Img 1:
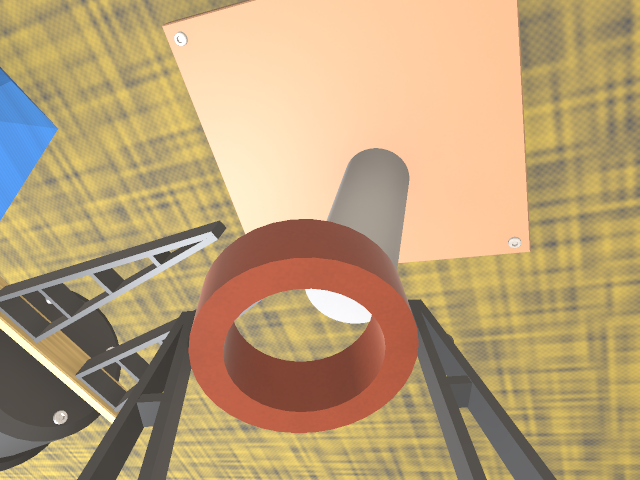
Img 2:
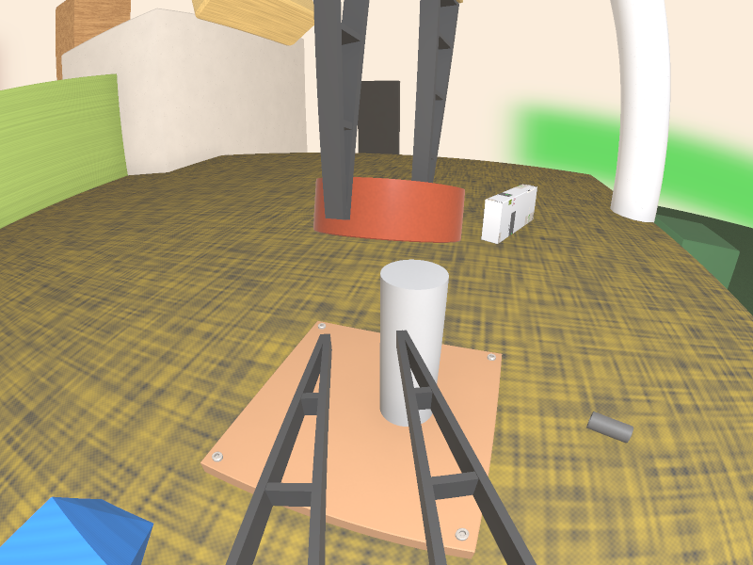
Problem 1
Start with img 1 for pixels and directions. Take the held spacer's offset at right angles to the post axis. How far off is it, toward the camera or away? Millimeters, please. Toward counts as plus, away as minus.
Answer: +4 mm
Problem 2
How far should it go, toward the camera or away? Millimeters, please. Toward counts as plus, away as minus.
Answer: -4 mm
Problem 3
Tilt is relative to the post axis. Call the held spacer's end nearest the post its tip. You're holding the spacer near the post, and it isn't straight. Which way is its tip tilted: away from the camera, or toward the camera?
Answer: away
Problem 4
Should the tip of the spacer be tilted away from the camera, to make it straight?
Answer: No
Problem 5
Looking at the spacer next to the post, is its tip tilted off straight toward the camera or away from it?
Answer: Its tip is tilted off away from the camera.
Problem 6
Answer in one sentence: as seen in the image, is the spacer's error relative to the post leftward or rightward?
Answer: Its error is leftward.
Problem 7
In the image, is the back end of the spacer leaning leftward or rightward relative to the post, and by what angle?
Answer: Rightward, 14°
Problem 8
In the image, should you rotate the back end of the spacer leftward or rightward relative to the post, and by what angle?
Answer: Leftward, 14°
